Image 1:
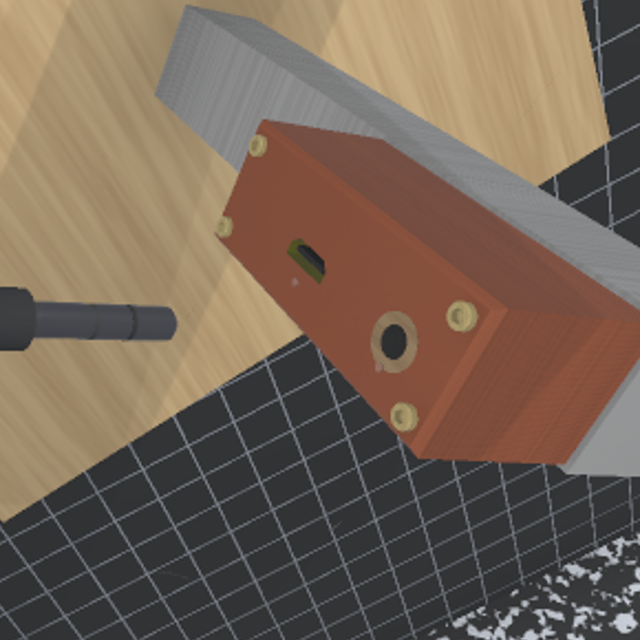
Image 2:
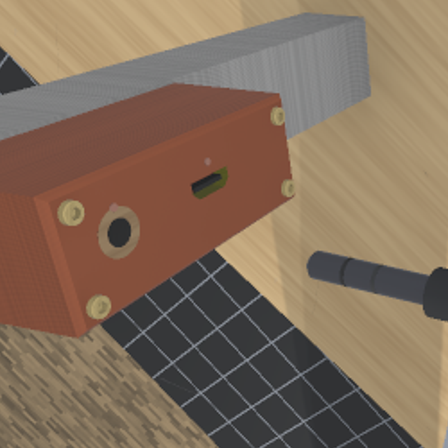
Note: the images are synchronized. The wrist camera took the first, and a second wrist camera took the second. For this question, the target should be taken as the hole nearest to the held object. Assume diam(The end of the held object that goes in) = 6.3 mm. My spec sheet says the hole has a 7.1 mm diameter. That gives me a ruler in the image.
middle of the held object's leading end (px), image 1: (170, 323)
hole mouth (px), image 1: (393, 341)
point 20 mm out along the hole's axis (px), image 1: (309, 334)
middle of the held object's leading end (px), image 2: (313, 263)
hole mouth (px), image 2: (119, 232)
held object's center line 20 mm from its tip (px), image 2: (393, 282)
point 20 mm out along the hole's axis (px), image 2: (193, 244)
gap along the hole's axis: 50.6 mm
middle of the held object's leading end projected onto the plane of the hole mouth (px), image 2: (117, 233)
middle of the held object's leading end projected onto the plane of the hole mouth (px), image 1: (395, 343)

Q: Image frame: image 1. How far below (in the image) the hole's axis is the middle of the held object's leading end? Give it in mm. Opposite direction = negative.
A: +0.3

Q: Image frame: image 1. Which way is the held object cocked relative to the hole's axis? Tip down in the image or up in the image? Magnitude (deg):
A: 3 degrees up

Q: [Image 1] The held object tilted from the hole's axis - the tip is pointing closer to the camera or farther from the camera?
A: farther

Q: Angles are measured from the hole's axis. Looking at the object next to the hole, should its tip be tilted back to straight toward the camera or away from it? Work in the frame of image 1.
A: Its tip should be tilted back toward the camera.

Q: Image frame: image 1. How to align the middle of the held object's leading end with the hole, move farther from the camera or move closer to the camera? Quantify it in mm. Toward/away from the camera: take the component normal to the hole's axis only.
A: 0.5 mm farther

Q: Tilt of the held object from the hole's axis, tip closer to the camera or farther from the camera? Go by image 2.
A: farther
